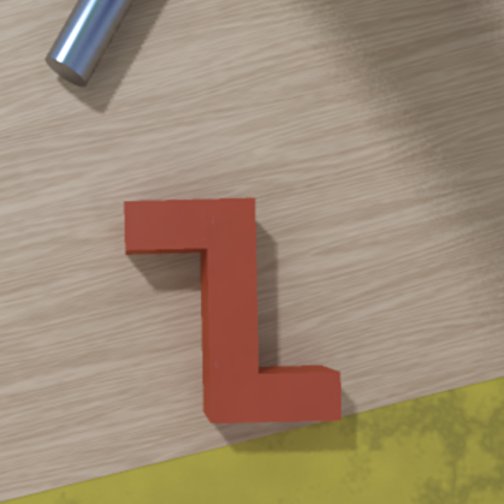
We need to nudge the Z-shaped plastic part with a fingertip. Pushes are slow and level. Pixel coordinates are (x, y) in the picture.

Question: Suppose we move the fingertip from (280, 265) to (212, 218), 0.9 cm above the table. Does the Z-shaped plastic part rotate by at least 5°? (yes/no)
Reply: yes
